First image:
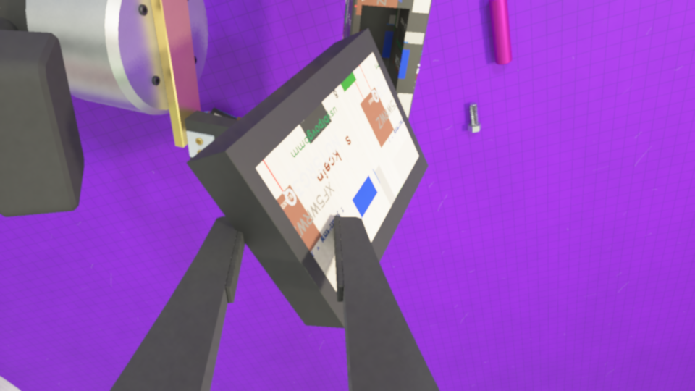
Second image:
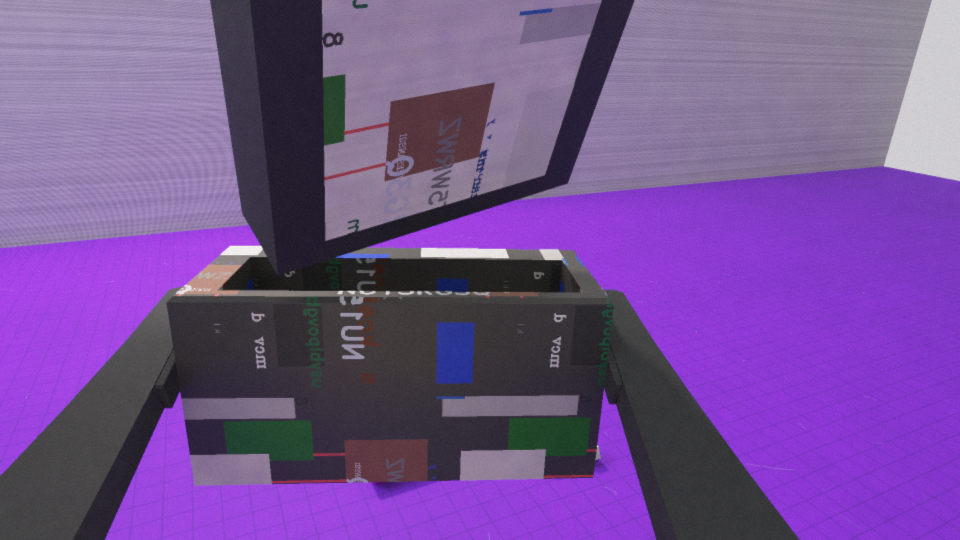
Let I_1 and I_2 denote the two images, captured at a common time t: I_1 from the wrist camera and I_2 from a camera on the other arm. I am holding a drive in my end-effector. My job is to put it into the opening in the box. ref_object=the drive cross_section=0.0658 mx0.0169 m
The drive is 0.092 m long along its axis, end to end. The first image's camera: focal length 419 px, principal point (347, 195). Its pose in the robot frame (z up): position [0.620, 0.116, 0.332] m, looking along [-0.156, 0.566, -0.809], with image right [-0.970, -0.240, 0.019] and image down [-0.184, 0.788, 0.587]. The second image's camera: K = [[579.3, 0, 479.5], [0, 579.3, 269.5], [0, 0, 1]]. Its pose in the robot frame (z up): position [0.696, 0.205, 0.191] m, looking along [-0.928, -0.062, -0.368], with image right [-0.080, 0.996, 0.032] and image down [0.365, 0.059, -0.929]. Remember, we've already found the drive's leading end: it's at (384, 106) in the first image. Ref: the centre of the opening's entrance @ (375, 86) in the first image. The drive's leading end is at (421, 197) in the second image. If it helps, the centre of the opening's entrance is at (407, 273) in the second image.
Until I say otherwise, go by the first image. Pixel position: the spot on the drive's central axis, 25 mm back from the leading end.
(361, 135)
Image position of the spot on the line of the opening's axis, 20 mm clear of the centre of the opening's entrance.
(380, 104)
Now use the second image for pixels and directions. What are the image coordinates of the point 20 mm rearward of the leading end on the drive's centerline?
(433, 111)
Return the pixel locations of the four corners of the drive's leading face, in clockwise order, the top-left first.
(242, 214), (522, 142), (567, 184), (278, 276)
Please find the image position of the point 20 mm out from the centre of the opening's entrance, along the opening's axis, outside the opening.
(406, 177)
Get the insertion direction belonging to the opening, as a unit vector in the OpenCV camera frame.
[-0.03, 0.94, 0.33]
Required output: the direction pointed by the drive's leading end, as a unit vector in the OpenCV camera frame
[-0.18, 0.68, 0.71]
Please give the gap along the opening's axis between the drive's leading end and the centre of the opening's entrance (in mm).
15.5
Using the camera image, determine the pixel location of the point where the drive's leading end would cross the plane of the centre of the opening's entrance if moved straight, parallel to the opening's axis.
(421, 269)
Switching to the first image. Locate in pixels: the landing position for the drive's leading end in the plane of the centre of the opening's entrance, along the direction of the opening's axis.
(379, 92)
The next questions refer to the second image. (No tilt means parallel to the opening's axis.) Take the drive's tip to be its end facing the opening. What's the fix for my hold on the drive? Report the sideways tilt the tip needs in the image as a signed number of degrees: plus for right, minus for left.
5.8°
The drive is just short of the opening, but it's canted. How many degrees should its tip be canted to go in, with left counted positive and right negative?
-5.8°
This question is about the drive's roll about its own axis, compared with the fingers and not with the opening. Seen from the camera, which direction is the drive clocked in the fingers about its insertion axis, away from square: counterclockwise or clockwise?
counterclockwise
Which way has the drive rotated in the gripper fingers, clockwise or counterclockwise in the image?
Counterclockwise
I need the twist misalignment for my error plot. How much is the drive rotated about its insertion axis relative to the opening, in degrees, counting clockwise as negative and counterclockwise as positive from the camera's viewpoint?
33.4°
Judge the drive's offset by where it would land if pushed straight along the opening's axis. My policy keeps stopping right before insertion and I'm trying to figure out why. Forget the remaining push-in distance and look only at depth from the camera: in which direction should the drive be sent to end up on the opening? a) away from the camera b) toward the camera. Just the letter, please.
b
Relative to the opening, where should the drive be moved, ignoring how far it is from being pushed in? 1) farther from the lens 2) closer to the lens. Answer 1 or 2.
2
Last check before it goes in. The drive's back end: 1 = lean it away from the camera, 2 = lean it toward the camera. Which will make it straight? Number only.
1
